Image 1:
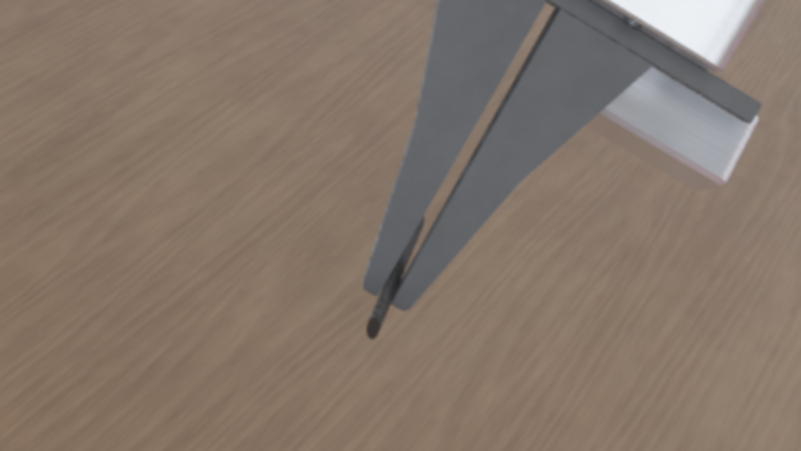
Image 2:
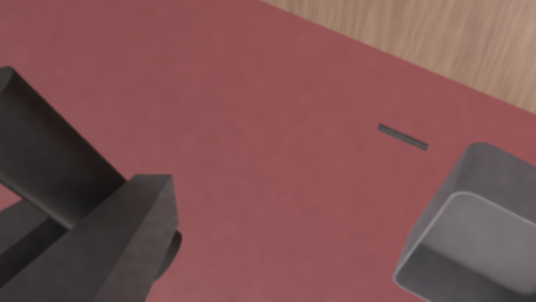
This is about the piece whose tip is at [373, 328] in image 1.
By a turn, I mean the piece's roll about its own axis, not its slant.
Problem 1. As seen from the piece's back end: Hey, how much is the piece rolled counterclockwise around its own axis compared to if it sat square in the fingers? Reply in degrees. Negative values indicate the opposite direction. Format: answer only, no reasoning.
-18.3
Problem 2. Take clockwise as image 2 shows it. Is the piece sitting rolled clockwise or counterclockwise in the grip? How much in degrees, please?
Clockwise, 18.3°
